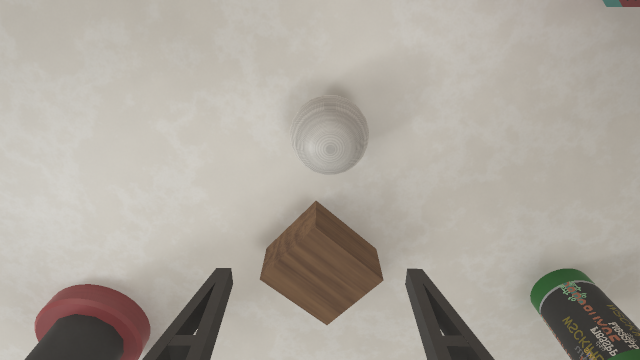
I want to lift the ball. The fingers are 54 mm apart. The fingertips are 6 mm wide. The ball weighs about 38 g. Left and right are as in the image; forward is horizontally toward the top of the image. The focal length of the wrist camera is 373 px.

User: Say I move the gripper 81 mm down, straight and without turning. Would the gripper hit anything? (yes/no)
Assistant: no

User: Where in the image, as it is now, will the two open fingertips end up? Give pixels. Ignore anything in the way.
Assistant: (266, 170) and (372, 171)
